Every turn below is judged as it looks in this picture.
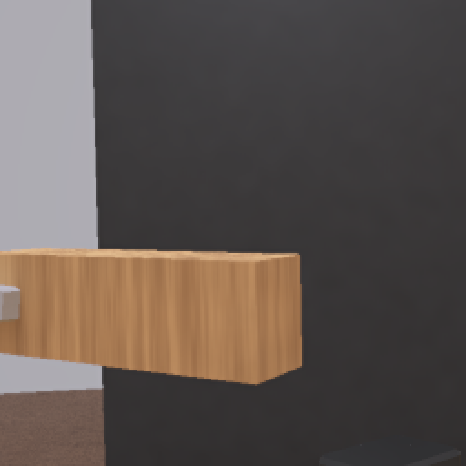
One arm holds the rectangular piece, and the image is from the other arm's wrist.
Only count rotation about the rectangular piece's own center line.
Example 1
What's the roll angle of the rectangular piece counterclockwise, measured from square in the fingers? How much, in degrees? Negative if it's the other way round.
+4
